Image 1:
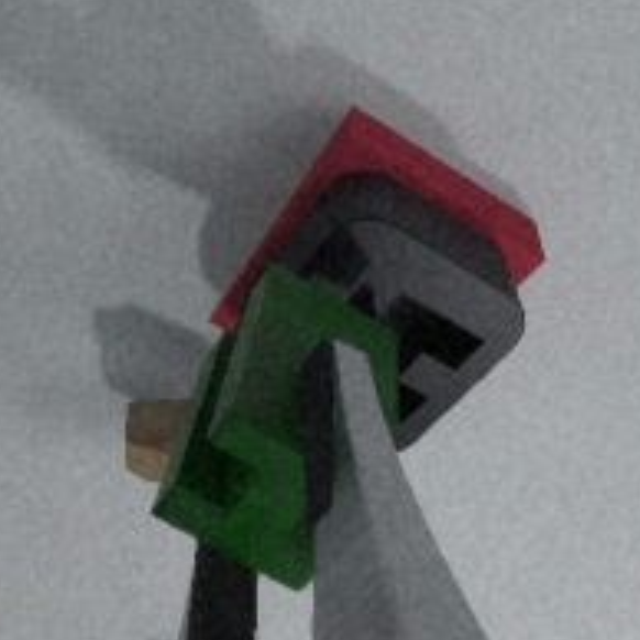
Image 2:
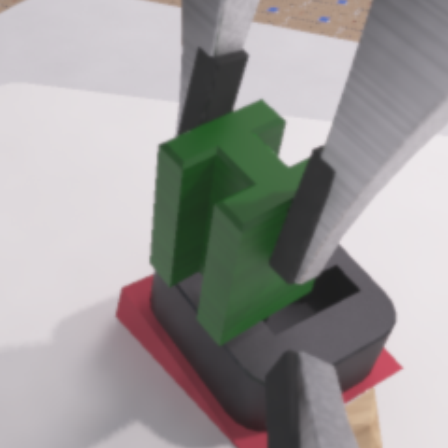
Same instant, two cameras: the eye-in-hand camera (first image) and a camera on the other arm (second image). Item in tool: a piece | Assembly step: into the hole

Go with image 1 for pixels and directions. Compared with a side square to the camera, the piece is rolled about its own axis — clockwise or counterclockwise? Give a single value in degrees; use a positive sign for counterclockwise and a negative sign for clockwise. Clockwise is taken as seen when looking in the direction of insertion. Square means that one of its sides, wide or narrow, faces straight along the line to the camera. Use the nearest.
-22
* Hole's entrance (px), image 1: [387, 353]
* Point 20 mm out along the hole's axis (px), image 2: [300, 223]
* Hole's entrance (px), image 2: [284, 272]
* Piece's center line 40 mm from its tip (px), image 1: [271, 491]
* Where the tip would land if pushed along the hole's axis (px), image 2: [222, 306]

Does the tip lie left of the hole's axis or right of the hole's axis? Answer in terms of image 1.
Left
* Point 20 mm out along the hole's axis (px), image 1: [391, 417]
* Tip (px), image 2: [229, 279]
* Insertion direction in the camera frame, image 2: [-0.15, 0.69, 0.71]
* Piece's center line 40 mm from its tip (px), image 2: [250, 169]
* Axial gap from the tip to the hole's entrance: 11.3 mm

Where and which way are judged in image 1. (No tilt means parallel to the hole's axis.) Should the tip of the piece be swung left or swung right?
It should be swung left.
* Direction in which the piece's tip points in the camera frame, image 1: [0.15, -0.44, 0.89]

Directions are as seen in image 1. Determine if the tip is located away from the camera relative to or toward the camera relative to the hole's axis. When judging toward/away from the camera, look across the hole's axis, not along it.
Toward

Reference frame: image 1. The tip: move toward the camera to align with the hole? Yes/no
No
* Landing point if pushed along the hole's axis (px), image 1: [301, 309]
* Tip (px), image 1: [299, 342]
